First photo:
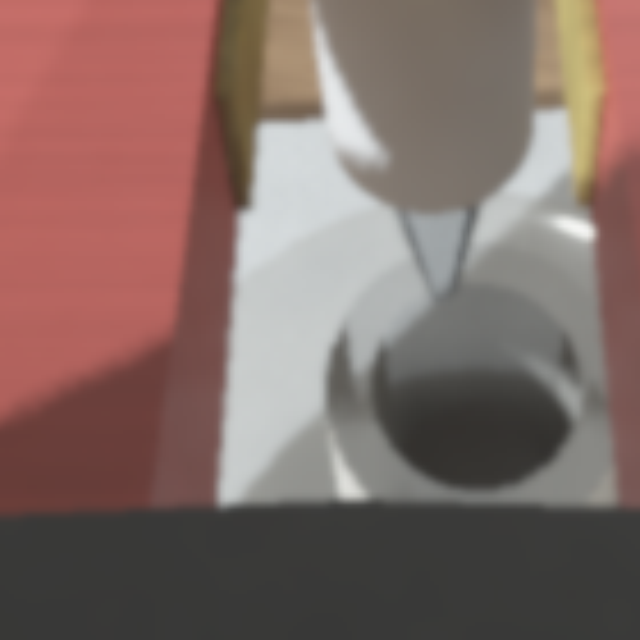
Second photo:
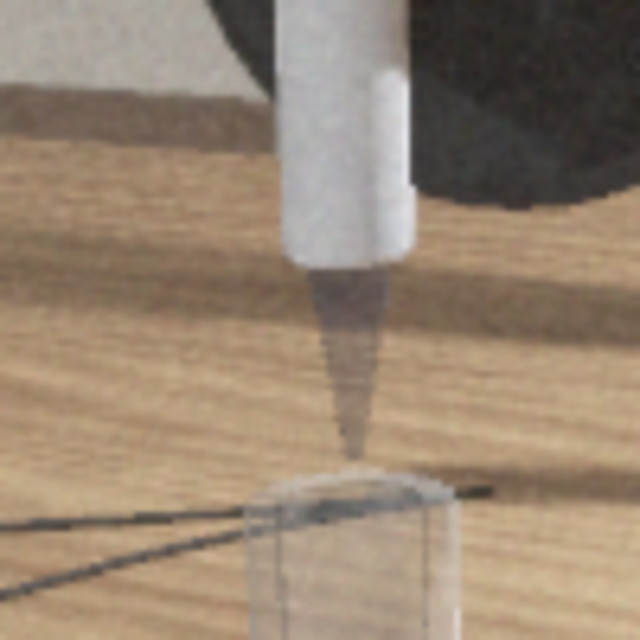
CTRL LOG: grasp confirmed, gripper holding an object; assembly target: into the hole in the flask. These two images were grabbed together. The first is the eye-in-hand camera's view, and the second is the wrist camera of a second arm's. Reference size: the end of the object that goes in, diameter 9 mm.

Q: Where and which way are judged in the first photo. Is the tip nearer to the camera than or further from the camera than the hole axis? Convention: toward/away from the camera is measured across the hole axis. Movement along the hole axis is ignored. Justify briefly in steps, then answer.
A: The first photo: tip at (442, 290), hole at (475, 381)
The second photo: tip at (354, 458), hole at (349, 501)
Let g be the gap along the axis, d the offset away from the first photo's camera, and s the offset to the right in the first photo
s ≈ -2.1 mm
In the first photo it looks 6.2 mm out along the axis: 0.42 g + 0.91 d + 0.02 s = 6.2
In the second photo it looks 4.4 mm out along the axis: 0.96 g - 0.28 d + 0.1 s = 4.4
Solving: g = 6.0 mm, d = 4.1 mm
Final answer: Further
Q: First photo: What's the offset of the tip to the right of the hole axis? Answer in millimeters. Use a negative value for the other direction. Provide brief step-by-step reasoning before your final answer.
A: Tip at (442, 290), hole at (475, 381)
Gap along the axis ≈ 6.0 mm
Pushed straight in, it lands at (444, 329)
Its miss has a component of 28.7 px to the left
Scale that way ≈ 13.44 px/mm
Offset = 28.7 / 13.44 = 2.1 mm
Final answer: -2.1
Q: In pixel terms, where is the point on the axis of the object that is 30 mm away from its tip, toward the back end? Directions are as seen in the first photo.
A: (427, 46)
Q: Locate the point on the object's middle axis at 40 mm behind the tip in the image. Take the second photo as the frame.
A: (342, 67)
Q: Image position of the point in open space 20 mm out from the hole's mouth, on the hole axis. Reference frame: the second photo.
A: (342, 315)
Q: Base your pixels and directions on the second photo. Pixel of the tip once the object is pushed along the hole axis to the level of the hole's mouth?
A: (356, 514)
